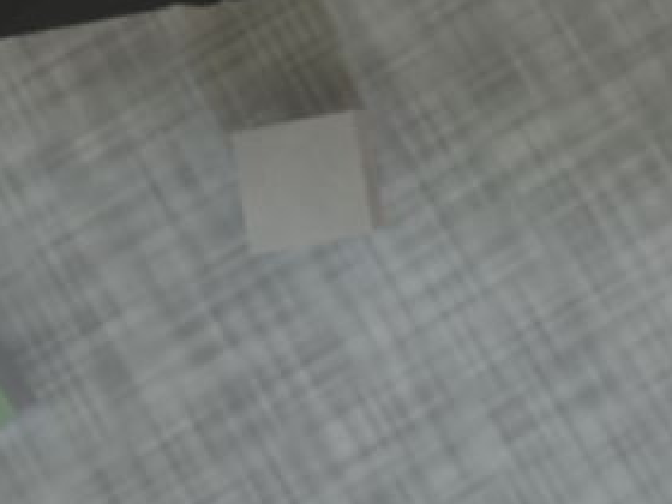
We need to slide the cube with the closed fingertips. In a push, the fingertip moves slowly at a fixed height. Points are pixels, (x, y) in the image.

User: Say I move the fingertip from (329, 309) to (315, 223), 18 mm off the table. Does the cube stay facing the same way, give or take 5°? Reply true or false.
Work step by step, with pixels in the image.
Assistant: In the image, it goes mostly up.
The center of mass is at (311, 179).
The push's line passes through the center of mass.
Pushing up, through the center of mass, slides it with almost no turn.
Answer: true
